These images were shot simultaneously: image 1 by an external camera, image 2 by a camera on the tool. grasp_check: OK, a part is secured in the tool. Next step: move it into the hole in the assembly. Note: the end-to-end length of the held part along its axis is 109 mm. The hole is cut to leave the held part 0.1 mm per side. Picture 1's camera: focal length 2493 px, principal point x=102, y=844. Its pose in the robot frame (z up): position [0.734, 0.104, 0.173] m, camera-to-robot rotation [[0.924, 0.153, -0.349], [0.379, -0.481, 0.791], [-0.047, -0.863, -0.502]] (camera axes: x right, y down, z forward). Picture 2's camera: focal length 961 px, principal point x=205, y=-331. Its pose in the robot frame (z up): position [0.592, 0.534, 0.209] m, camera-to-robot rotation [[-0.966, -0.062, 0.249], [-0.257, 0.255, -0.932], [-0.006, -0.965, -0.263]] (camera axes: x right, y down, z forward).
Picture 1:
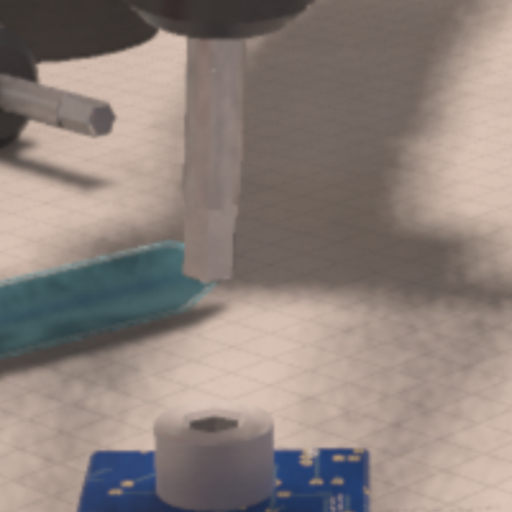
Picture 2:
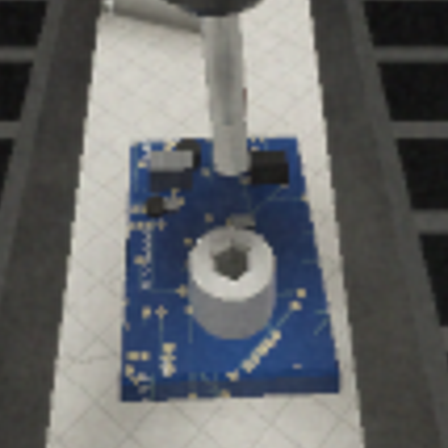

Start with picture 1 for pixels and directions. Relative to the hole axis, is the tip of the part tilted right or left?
Left
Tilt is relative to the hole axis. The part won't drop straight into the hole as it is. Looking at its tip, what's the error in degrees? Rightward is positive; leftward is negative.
-3°
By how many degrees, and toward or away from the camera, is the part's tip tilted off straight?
8 degrees, away from the camera.
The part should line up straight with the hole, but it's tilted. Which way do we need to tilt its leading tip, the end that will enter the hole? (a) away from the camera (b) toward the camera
b
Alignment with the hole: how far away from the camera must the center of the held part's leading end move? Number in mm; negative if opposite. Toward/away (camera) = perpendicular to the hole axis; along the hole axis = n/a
1.0
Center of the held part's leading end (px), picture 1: x=208, y=272
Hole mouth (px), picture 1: x=213, y=420
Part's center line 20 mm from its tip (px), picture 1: x=213, y=120
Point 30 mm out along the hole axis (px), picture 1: x=207, y=192
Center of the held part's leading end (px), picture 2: x=232, y=166
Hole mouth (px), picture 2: x=232, y=260
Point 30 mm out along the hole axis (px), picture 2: x=232, y=124
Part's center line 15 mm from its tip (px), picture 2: x=226, y=88
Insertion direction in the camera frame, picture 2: [0.01, 0.96, 0.26]
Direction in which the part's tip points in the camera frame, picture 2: [0.07, 0.99, 0.13]
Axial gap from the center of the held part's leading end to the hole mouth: 20.1 mm
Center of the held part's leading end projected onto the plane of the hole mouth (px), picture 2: x=231, y=255
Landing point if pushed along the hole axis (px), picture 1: x=212, y=422
